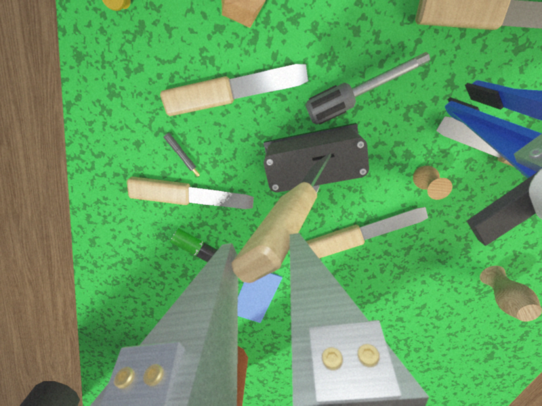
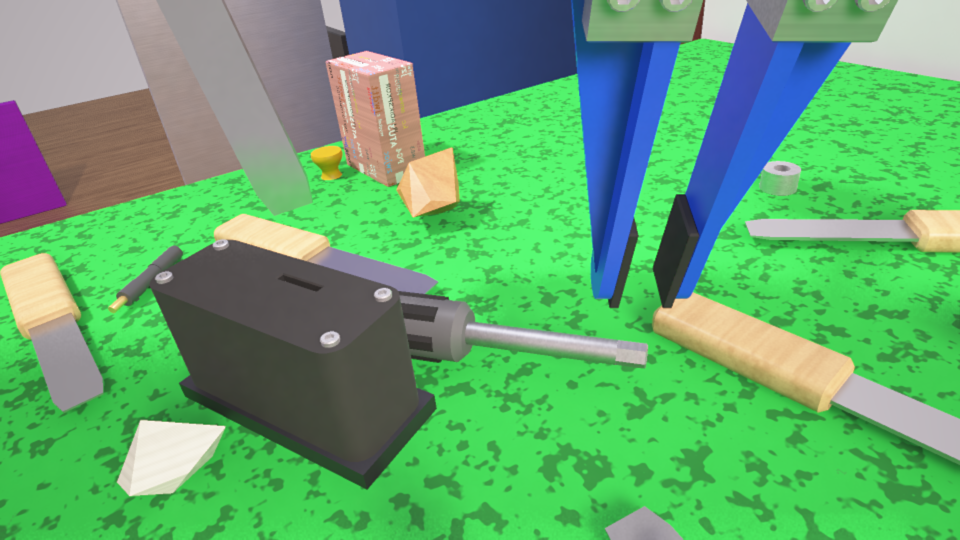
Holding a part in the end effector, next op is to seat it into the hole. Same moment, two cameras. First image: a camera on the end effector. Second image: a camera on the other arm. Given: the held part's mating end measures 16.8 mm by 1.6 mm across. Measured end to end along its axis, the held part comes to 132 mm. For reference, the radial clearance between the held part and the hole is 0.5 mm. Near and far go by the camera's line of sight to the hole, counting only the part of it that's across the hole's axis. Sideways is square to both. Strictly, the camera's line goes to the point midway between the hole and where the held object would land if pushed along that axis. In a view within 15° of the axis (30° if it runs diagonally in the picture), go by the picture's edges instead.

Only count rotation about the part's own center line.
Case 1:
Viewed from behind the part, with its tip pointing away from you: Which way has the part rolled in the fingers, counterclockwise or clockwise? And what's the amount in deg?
30 degrees counterclockwise
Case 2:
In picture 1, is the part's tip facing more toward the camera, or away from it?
away
